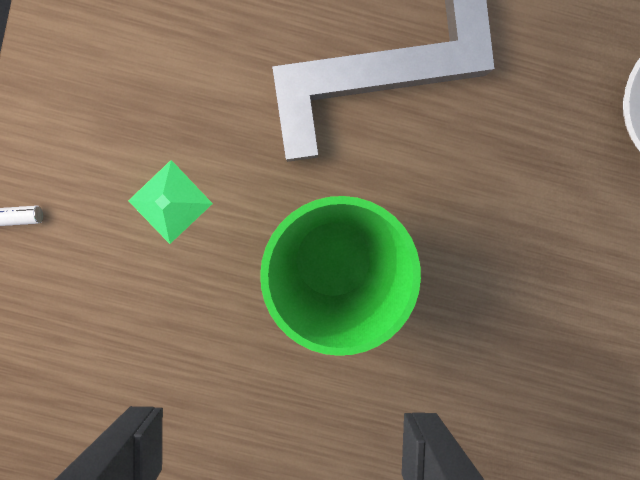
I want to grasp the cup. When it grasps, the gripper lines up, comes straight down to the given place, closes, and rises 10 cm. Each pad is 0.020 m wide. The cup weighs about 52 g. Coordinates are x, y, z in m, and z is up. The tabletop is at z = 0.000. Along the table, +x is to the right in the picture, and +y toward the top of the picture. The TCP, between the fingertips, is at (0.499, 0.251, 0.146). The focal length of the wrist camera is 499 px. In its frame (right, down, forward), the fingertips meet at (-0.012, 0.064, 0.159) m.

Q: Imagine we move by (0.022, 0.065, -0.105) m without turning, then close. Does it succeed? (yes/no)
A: yes

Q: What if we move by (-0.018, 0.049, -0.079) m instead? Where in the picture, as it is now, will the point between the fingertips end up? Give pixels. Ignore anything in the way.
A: (254, 260)

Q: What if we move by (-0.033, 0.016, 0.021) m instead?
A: (159, 419)

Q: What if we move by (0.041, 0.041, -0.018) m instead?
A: (404, 303)

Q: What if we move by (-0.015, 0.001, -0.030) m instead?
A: (247, 401)

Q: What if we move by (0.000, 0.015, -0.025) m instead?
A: (286, 370)

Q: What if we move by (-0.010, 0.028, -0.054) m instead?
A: (267, 317)

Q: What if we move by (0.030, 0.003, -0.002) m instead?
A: (376, 427)
